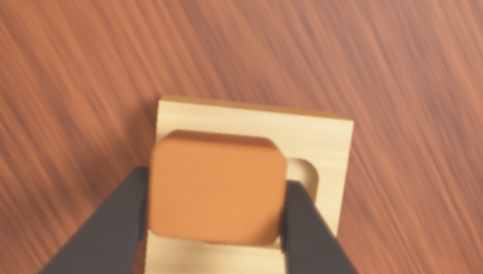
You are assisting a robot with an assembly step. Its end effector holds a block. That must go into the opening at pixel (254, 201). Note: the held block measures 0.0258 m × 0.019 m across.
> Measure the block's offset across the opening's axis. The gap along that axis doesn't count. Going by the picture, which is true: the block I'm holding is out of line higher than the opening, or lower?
higher
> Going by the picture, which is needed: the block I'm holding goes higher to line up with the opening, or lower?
lower
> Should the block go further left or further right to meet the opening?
right
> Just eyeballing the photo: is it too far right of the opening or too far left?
It's too far left.
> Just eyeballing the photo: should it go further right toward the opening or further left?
It should go further right.
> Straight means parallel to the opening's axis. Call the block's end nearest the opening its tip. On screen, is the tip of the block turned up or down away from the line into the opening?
down
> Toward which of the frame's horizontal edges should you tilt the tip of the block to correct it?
Toward the top edge
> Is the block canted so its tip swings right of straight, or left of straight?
Right
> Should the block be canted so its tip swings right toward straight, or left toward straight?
Left
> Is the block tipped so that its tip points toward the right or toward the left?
Its tip points toward the right.
